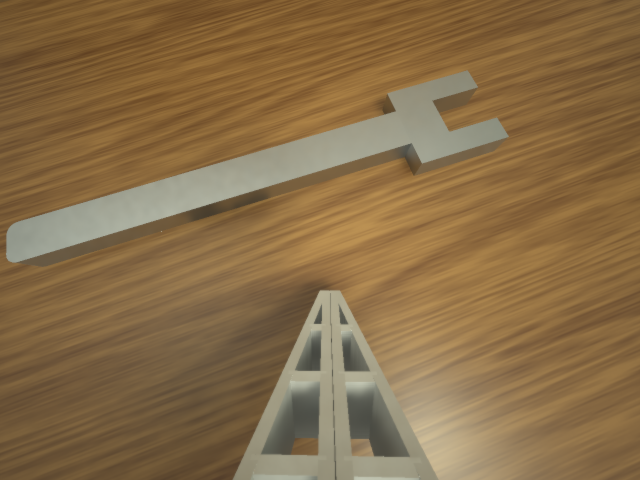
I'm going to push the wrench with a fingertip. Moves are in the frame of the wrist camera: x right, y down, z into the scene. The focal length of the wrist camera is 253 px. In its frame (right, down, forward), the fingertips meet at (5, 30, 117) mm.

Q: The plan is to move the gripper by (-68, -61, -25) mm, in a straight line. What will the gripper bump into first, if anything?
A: Nothing
